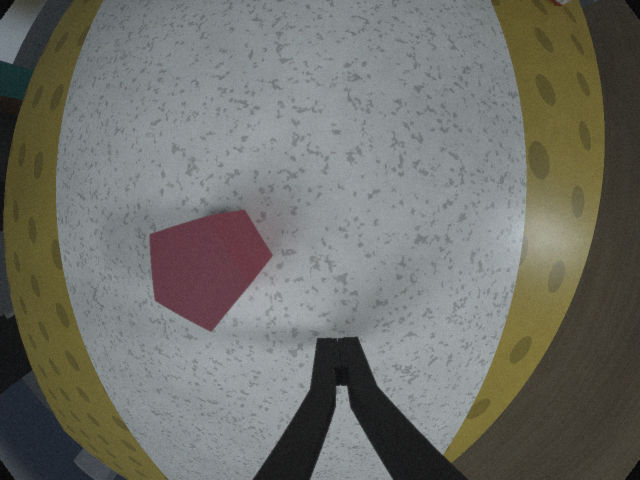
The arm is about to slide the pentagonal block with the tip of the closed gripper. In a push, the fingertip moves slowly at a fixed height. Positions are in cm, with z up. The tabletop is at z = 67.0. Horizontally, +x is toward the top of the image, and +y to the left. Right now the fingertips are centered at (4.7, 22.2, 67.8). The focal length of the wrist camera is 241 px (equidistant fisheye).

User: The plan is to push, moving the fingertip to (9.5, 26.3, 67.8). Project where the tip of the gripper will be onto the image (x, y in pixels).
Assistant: (229, 233)

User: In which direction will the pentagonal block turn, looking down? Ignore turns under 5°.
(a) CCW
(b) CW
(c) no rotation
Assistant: a
